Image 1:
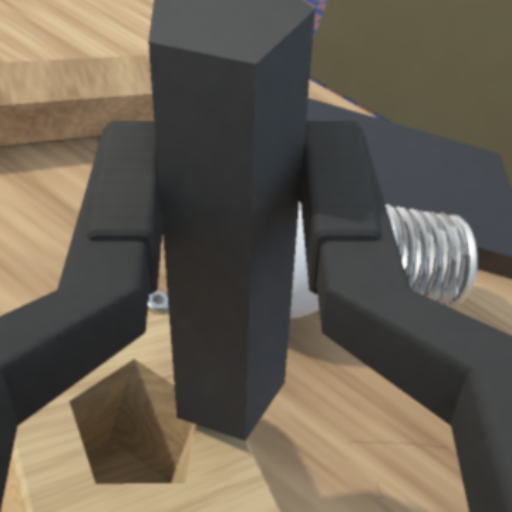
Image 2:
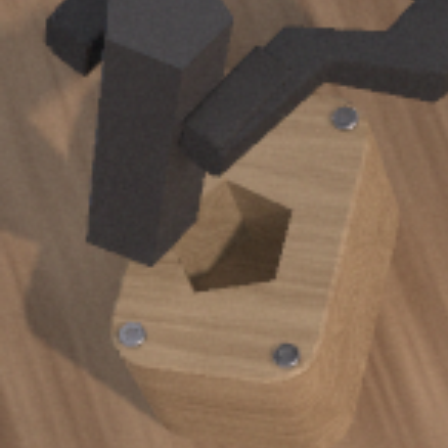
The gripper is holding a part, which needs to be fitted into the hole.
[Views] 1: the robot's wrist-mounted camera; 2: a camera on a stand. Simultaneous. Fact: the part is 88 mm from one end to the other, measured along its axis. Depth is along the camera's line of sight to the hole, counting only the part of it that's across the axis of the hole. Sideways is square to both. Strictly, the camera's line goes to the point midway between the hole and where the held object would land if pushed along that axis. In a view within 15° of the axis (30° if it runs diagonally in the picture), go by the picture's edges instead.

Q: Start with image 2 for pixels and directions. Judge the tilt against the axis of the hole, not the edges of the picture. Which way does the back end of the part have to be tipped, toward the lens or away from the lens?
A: Away from the lens

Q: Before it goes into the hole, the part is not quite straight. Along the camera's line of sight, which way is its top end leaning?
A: Toward the camera
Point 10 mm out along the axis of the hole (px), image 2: (219, 214)

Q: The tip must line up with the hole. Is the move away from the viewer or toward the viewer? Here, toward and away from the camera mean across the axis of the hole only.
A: Toward

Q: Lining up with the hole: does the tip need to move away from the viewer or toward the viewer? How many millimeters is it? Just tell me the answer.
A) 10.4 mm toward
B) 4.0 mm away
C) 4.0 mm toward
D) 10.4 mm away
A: A
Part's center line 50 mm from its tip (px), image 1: (225, 209)
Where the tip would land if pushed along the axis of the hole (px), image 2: (142, 225)
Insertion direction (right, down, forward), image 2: [-0.02, 0.39, 0.92]

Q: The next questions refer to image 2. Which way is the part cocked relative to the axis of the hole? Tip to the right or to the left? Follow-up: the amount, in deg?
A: Left, 13°
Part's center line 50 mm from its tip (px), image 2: (152, 105)

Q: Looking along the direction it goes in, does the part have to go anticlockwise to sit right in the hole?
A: Yes
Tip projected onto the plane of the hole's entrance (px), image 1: (220, 397)
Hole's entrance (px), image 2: (229, 237)
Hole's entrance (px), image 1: (137, 423)
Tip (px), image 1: (226, 382)
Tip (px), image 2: (137, 215)
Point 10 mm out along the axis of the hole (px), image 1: (149, 388)

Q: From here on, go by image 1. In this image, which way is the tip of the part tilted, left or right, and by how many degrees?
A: Right, 12 degrees

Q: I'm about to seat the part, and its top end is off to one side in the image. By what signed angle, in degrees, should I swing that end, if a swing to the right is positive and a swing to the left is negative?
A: 12°
